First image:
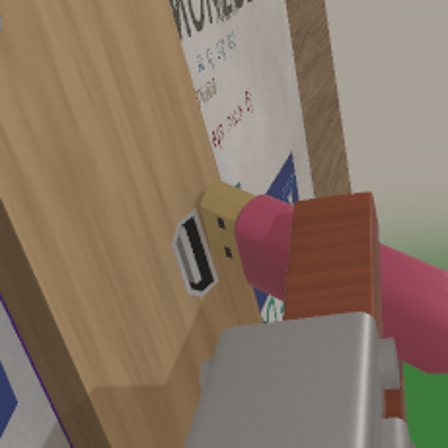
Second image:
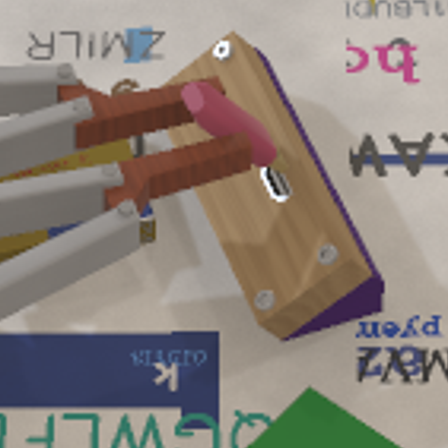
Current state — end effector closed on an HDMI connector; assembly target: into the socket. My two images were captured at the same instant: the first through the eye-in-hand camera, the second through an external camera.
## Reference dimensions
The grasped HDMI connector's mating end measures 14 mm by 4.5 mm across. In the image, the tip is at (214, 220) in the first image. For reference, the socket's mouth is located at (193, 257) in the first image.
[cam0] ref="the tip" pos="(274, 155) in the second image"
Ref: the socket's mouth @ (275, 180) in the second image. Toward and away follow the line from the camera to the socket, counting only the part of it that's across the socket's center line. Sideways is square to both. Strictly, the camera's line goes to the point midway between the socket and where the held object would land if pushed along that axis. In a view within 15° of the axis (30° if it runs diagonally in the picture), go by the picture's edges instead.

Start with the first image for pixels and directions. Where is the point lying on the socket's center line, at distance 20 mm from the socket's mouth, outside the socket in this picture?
(286, 298)
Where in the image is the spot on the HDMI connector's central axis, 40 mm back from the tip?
(424, 317)
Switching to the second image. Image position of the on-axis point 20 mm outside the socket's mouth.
(241, 154)
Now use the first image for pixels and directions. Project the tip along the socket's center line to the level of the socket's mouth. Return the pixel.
(202, 215)
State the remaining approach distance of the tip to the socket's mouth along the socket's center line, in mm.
3 mm
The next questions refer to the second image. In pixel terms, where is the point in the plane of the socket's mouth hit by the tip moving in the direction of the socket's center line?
(279, 159)
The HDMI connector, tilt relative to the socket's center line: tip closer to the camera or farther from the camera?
Farther
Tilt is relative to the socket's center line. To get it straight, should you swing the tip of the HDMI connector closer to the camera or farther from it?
closer
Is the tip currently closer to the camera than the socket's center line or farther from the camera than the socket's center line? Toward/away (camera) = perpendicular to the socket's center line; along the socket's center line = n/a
Farther
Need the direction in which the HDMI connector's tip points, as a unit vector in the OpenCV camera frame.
[0.52, 0.25, 0.81]
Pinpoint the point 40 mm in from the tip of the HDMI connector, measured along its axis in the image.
(207, 108)
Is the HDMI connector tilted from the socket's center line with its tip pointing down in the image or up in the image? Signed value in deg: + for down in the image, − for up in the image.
-1
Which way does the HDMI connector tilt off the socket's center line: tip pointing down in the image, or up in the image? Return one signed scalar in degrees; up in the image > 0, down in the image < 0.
1
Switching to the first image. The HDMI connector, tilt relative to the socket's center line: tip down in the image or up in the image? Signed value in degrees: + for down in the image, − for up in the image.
-2
